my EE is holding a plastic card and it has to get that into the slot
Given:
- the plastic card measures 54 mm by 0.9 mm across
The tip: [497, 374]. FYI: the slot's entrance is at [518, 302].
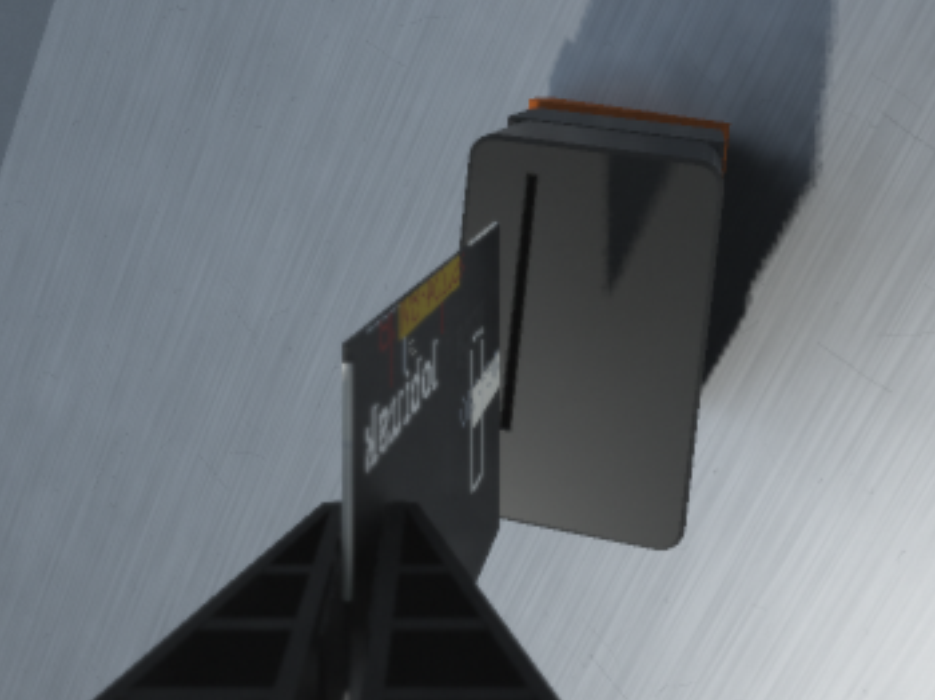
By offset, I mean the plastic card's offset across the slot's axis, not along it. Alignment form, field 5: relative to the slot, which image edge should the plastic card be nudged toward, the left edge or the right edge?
Left edge
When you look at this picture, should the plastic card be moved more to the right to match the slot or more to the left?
left
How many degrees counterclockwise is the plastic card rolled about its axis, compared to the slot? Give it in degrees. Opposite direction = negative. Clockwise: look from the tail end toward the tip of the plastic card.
6.2
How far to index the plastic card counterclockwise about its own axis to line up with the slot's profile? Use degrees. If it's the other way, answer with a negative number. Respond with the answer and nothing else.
-6.2
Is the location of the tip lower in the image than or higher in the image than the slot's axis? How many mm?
lower, 3.4 mm
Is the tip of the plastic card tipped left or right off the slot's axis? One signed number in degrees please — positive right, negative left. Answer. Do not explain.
0.0
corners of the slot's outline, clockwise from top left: [527, 176], [536, 177], [509, 427], [500, 425]
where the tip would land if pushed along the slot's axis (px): [533, 319]
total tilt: 0.0°
